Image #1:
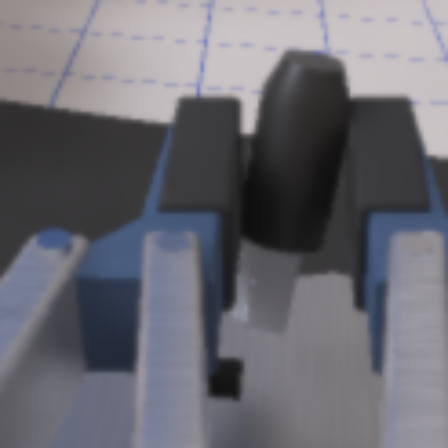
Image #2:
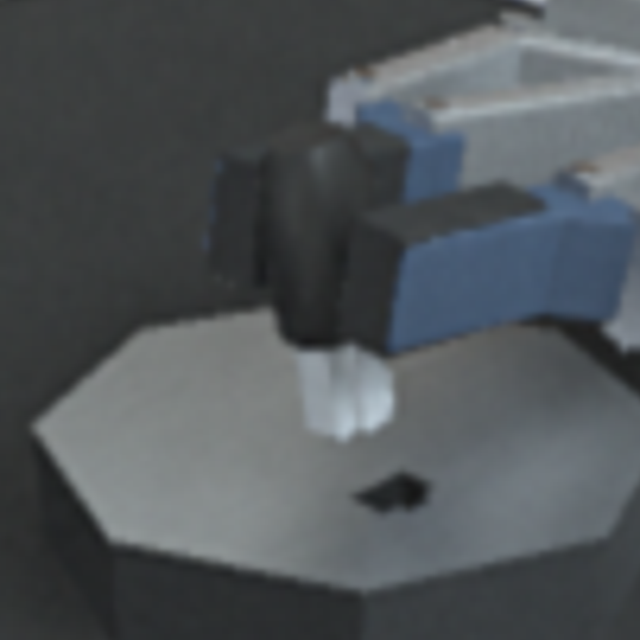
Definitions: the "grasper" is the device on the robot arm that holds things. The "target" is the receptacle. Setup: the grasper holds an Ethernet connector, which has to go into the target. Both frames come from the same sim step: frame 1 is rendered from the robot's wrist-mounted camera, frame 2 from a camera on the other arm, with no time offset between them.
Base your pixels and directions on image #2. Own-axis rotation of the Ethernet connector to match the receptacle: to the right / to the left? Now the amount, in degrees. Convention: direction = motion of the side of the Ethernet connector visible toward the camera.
Left, 1°
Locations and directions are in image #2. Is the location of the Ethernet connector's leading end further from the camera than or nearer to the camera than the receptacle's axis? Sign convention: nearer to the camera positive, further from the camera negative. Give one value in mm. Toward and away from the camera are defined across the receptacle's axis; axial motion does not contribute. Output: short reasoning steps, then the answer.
Image #2: tip at (351, 418), receptacle at (393, 492)
Image #1: tip at (264, 316), receptacle at (220, 377)
Let g be the gap along the axis, d the offset away from image #2's camera, and s the offset to the right in image #2
s ≈ -6.4 mm
In image #2 it looks 10.8 mm out along the axis: 0.88 g + 0.48 d + 0.01 s = 10.8
In image #1 it looks 10.5 mm out along the axis: 0.82 g - 0.43 d - 0.38 s = 10.5
Solving: g = 11.1 mm, d = 2.3 mm
So: -2.3
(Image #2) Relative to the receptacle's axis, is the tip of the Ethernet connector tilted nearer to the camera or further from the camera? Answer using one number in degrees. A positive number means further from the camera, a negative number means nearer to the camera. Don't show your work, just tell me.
1
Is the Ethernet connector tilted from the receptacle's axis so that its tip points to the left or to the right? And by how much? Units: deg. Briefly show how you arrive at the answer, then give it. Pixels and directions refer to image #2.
Tip at (351, 418)
30 mm back along its center line: (321, 229)
If it were straight, that would be at (352, 226)
The difference has a component of 30.5 px to the left
At about 7.06 px/mm, that's 30.5 / 7.06 = 4.3 mm
Its tail end leans asin(4.3 / 30) = 8° that way, so its tip points to the right
So: Right, 8°
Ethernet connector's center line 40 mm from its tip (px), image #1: (309, 84)
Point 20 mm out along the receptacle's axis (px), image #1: (228, 274)
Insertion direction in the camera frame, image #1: [-0.09, 0.97, 0.22]
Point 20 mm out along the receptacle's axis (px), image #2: (395, 370)
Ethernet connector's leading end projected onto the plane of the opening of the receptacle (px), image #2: (350, 484)
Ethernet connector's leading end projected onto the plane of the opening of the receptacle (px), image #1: (259, 371)
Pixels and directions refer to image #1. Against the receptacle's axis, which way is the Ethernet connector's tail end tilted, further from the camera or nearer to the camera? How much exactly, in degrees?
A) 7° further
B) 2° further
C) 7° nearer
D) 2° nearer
A
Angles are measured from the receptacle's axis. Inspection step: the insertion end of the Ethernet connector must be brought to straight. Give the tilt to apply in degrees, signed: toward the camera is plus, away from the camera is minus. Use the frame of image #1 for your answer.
-7°
